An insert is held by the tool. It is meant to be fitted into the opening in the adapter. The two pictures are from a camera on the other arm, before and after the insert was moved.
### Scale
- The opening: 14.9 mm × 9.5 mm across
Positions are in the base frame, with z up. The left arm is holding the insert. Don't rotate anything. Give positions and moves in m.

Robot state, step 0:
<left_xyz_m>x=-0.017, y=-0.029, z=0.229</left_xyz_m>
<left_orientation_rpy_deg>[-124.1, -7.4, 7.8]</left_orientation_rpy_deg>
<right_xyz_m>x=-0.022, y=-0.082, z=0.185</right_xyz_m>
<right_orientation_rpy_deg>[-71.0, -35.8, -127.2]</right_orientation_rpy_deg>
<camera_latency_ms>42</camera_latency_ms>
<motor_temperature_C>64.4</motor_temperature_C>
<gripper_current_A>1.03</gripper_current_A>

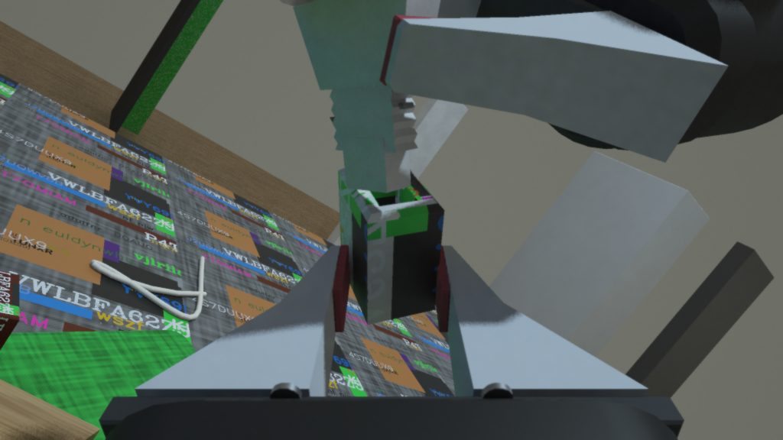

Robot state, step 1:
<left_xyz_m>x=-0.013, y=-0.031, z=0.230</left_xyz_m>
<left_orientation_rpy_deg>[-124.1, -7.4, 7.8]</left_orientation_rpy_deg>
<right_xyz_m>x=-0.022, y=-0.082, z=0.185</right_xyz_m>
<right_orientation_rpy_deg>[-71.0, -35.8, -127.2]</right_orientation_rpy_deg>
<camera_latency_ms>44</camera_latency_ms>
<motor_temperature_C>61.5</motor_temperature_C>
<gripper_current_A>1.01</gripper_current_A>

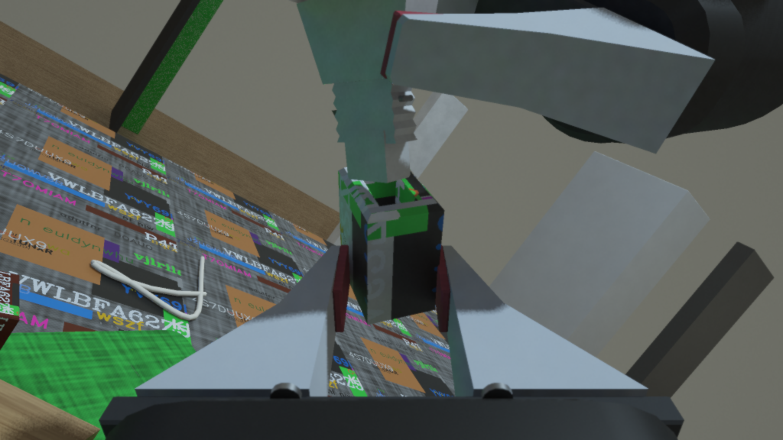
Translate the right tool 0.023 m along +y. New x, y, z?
x=-0.022, y=-0.059, z=0.185
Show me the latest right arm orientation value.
[-71.0, -35.8, -127.2]
